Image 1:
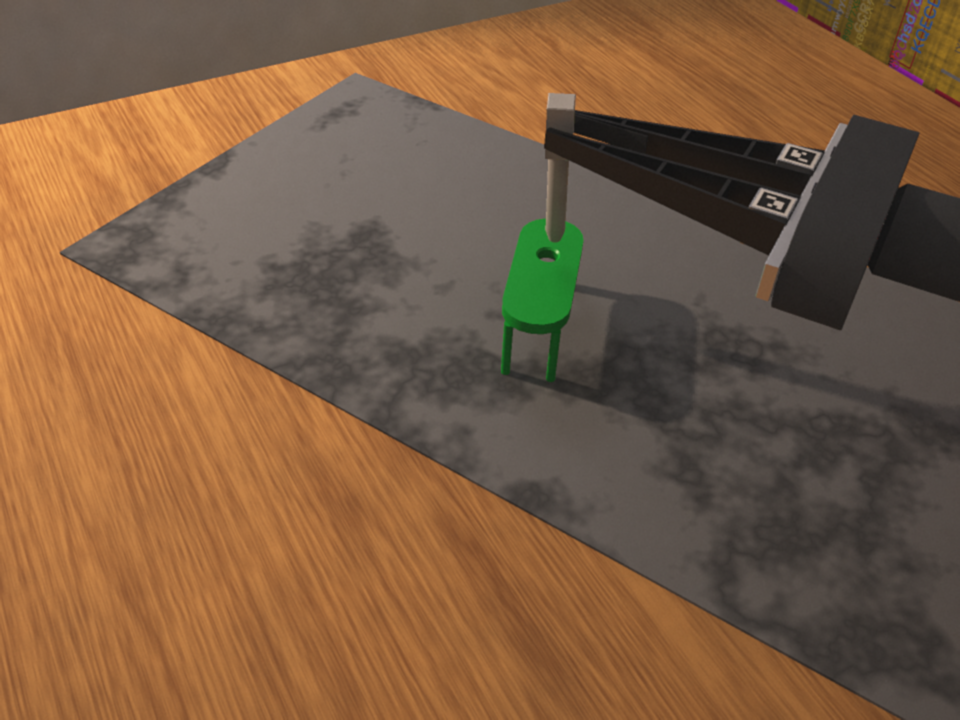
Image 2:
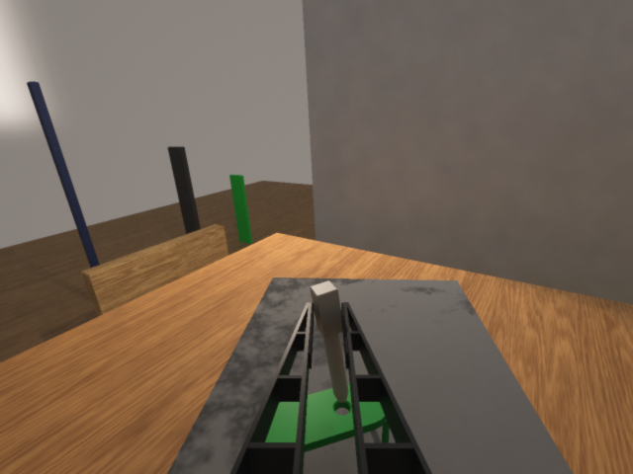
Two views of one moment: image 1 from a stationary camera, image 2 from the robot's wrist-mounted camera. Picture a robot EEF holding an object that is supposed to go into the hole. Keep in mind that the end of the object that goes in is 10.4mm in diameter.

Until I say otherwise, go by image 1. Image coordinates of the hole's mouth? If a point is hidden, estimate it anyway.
(548, 254)

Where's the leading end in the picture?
(554, 238)

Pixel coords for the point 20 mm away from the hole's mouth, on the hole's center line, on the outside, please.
(551, 224)

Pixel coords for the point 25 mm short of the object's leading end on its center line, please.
(556, 202)

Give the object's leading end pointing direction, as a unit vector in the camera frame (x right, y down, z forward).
[0.02, 0.65, 0.76]

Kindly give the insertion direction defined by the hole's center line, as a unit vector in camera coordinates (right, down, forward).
[-0.03, 0.72, 0.70]

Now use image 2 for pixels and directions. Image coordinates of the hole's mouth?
(342, 407)

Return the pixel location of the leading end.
(342, 398)

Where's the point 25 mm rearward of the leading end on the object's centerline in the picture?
(337, 369)

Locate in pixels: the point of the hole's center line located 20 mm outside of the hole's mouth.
(341, 385)

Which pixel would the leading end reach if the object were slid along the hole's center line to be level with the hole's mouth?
(342, 411)

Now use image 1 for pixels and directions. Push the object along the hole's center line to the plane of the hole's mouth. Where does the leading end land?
(553, 256)

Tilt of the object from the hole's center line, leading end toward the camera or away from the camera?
away

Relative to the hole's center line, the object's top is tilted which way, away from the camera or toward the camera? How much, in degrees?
5° toward

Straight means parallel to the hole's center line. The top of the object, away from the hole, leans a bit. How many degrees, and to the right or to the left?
3° to the left

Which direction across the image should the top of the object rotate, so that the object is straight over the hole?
Right

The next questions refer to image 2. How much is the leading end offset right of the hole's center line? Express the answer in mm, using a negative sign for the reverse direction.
0.0
